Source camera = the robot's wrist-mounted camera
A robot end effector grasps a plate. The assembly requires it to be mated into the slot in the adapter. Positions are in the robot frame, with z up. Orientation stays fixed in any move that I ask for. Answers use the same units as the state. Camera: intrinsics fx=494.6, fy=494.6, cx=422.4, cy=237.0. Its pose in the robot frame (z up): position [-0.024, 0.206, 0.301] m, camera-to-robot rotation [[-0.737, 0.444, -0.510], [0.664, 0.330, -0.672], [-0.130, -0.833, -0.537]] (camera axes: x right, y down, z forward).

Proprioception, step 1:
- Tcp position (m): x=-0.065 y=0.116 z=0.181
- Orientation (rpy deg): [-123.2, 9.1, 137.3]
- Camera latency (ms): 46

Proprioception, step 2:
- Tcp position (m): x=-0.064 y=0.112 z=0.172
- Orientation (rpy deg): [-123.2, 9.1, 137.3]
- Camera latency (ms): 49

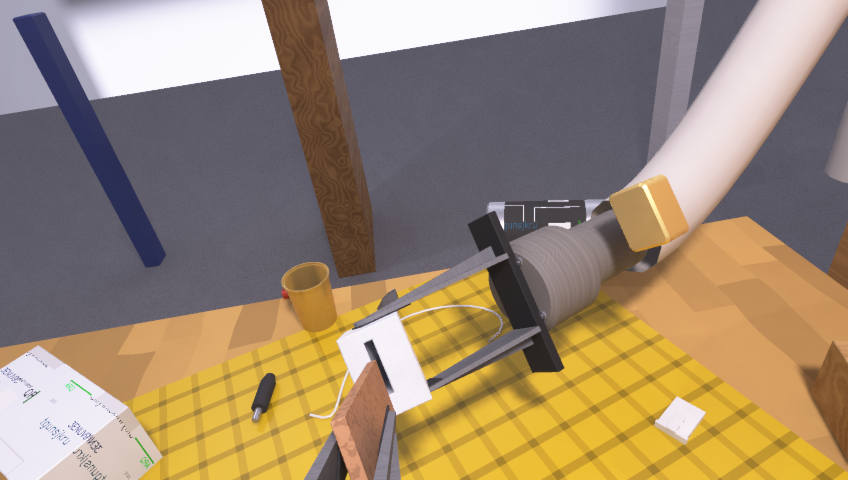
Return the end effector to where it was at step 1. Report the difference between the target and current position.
x=-0.001 y=0.004 z=0.009
